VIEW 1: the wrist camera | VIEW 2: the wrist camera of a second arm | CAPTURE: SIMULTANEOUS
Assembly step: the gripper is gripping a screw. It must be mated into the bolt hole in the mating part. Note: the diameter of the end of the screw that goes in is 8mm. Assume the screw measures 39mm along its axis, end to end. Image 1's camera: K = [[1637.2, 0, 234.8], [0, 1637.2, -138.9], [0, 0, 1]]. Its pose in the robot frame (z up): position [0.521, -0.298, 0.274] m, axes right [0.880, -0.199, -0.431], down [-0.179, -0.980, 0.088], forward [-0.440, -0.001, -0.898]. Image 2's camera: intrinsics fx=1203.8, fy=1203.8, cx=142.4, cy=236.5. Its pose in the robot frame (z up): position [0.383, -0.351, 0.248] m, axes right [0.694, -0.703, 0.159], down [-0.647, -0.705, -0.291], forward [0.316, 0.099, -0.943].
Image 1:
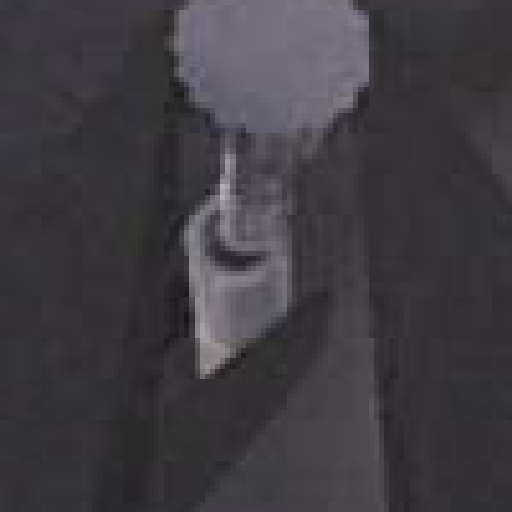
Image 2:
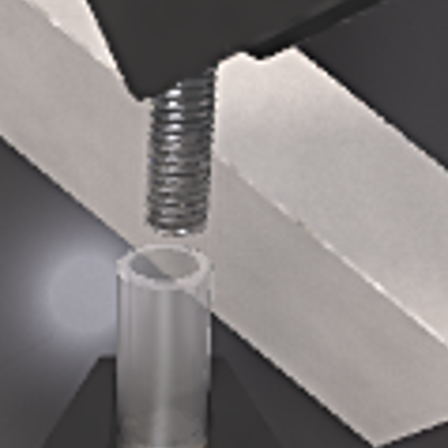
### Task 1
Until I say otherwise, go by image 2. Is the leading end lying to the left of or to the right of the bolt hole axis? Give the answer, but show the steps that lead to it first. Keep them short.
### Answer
Leading end at (175, 224), bolt hole at (164, 264)
Gap along the axis ≈ 5.0 mm
Pushed straight in, it lands at (175, 261)
Its miss has a component of 10.6 px to the right
Scale that way ≈ 8.12 px/mm
Offset = 10.6 / 8.12 = 1.3 mm
=> right
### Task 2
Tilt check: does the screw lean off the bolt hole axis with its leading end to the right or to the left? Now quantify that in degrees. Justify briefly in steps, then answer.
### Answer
Leading end at (175, 224)
10 mm back along its center line: (180, 146)
If it were straight, that would be at (177, 148)
The difference has a component of 2.9 px to the right
At about 8.46 px/mm, that's 2.9 / 8.46 = 0.3 mm
Its back end leans asin(0.3 / 10) = 2° that way, so its leading end points to the left
=> 2° left
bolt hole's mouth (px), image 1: (238, 236)
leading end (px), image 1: (251, 221)
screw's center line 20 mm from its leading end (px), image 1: (261, 139)
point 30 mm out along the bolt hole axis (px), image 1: (235, 113)
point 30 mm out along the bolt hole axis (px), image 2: (167, 25)
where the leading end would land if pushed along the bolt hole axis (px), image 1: (251, 239)
